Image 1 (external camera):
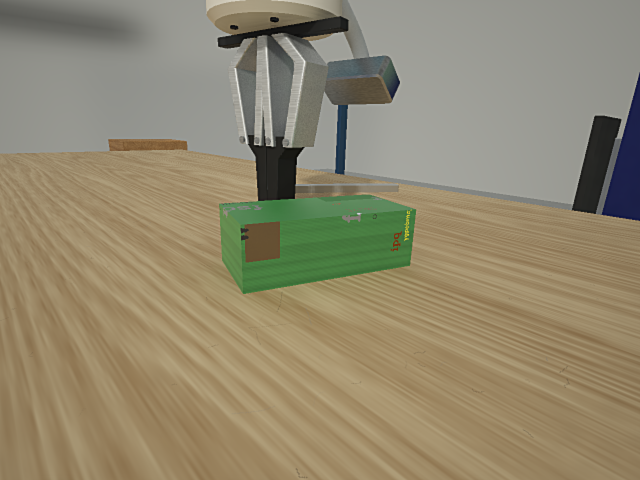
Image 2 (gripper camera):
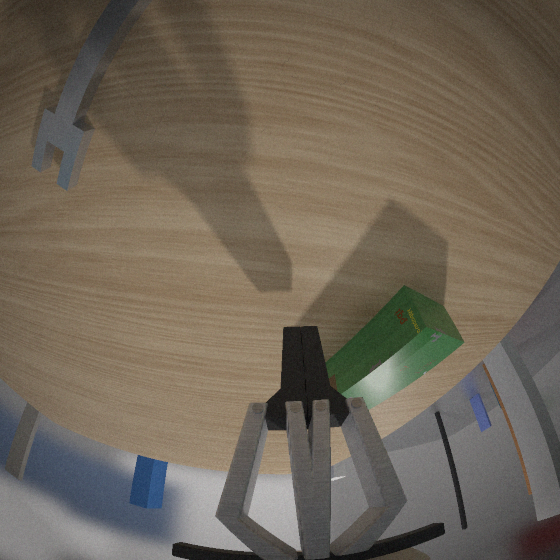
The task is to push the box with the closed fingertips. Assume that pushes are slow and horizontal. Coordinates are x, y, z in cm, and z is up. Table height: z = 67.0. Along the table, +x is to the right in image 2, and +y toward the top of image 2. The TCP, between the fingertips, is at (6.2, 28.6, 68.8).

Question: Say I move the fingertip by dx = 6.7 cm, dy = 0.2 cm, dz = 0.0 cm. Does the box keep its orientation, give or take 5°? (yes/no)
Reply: no

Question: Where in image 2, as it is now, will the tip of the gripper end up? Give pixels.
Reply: (410, 328)

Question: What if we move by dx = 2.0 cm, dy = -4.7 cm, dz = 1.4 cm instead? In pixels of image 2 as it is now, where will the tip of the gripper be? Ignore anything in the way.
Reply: (326, 394)

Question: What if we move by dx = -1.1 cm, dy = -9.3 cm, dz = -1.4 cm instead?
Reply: (279, 389)

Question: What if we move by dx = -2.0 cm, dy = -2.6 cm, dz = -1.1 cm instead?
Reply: (265, 348)

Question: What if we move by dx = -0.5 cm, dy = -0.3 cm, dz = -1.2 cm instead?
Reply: (289, 324)

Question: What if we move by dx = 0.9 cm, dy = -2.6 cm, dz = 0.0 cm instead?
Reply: (312, 362)
